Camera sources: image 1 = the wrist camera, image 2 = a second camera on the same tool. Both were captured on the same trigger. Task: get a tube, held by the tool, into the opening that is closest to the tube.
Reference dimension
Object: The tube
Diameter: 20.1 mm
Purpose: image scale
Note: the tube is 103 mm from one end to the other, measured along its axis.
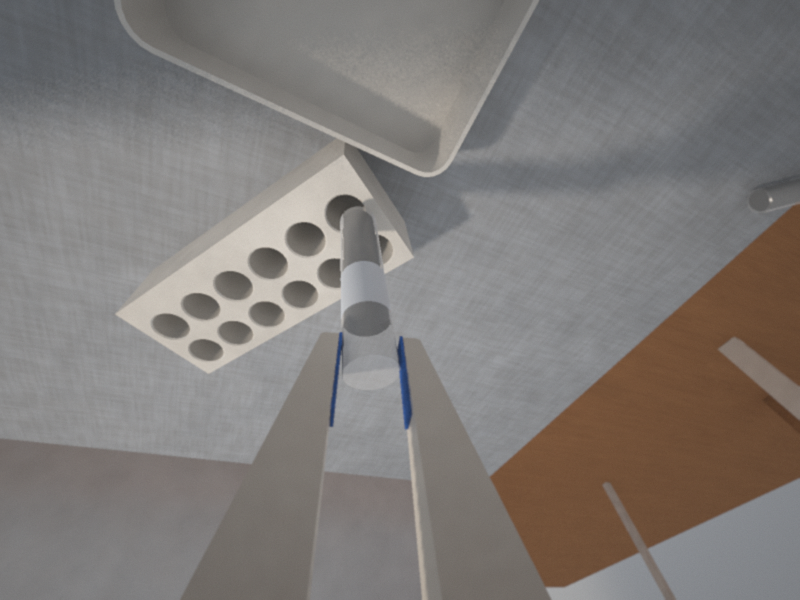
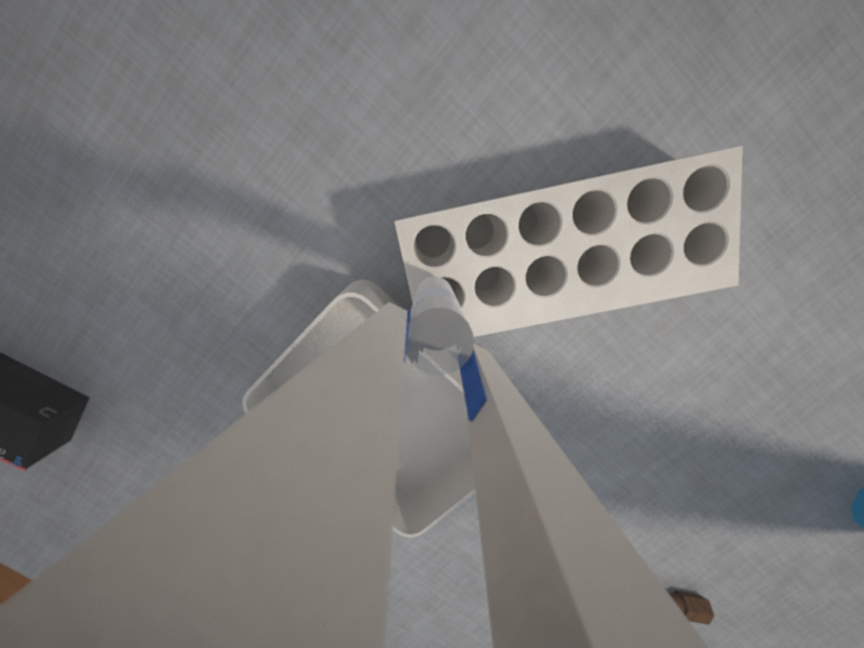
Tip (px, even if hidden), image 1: (358, 221)
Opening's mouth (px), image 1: (346, 214)
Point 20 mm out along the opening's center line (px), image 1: (345, 230)
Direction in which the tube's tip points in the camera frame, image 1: [-0.12, -0.66, 0.74]
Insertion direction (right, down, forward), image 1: [-0.09, -0.60, 0.79]
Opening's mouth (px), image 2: (444, 297)
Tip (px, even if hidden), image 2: (434, 294)
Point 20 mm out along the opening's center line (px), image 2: (445, 305)
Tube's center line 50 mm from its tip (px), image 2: (435, 309)
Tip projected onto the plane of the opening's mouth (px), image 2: (434, 291)
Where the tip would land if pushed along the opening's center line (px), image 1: (358, 216)

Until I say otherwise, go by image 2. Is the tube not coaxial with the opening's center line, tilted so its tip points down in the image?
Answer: Yes

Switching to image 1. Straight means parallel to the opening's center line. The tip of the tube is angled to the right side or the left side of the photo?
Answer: It is angled to the left side.

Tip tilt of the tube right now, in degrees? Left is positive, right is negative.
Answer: +2.3°
